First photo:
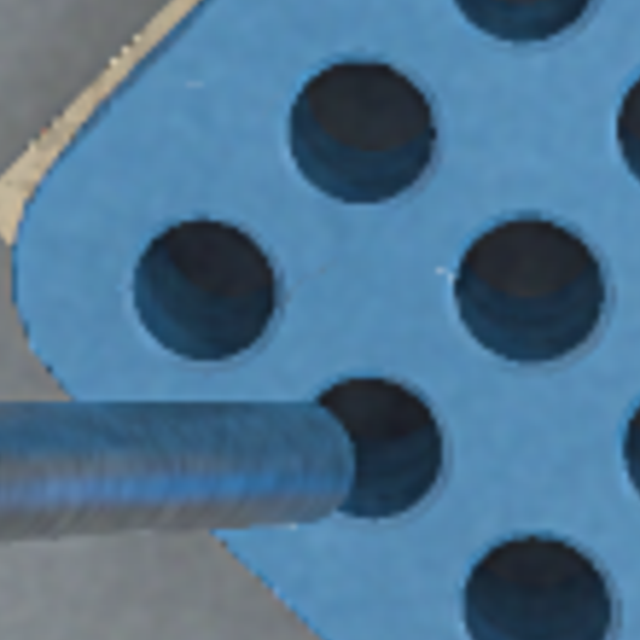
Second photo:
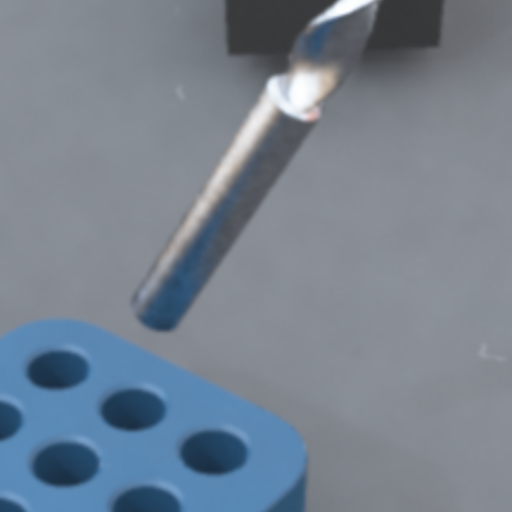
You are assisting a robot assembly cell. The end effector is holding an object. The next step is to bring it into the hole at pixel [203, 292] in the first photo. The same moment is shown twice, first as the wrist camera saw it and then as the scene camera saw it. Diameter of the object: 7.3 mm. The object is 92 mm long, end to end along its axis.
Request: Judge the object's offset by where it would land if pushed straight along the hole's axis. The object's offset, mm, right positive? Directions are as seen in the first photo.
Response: 7.6 mm
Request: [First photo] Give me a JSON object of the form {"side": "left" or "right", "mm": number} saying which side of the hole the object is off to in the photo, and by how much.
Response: {"side": "right", "mm": 7.6}
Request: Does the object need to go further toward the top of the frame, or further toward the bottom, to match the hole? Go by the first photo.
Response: Further toward the top
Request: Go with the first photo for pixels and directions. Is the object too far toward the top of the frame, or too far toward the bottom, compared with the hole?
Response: Too far toward the bottom
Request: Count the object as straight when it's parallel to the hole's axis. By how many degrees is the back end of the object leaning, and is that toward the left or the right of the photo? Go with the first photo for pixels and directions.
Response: 25°, toward the left.
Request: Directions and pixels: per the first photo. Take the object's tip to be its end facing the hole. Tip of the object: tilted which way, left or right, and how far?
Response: 25° to the right
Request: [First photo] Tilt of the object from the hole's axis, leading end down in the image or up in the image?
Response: Down
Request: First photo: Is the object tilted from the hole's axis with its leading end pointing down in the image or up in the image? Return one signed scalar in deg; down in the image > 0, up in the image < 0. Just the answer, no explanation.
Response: +10
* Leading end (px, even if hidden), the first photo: (304, 462)
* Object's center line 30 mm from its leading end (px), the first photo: (38, 470)
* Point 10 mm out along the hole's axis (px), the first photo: (190, 323)
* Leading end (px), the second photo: (153, 314)
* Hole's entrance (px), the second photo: (213, 448)
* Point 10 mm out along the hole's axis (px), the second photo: (213, 394)
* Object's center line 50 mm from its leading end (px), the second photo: (335, 38)
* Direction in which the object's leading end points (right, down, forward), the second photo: [-0.33, 0.58, 0.75]
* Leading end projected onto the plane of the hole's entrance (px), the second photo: (156, 422)
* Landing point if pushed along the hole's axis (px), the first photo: (320, 390)
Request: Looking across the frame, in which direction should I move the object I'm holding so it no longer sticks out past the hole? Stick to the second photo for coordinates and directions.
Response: To the right.
